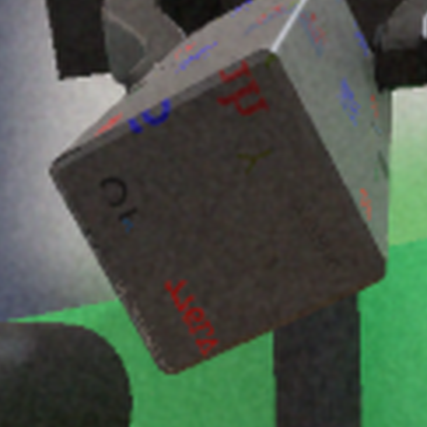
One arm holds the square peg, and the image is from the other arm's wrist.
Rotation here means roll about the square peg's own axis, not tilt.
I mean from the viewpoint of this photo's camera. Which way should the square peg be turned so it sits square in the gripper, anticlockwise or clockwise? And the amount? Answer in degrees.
21° clockwise
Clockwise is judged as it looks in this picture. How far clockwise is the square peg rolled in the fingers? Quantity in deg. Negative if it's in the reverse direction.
-21
